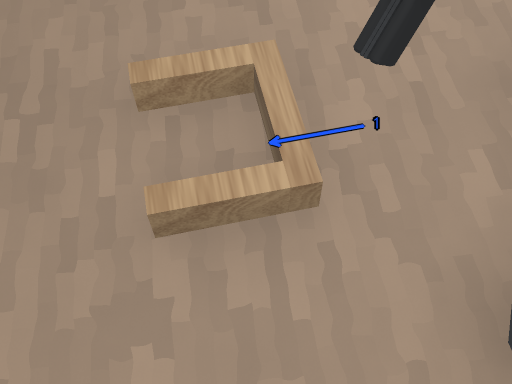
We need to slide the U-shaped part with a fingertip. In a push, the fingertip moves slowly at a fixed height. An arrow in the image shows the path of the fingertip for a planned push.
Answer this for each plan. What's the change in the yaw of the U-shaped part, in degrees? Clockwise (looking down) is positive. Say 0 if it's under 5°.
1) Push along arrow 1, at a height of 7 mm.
8
